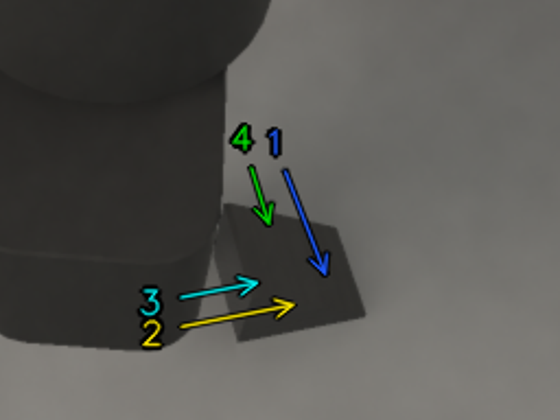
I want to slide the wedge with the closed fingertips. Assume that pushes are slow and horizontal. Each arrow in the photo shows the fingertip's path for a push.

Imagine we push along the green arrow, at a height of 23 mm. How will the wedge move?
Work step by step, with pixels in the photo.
The push goes from (251, 167) to (268, 223).
In the photo, it goes mostly down.
The center of mass is at (275, 273). Projected to the push's height, it's at (279, 260).
The push's line passes through the center of mass.
Pushing down, through the center of mass, slides it with almost no turn.
Answer: It slides along with almost no turn.
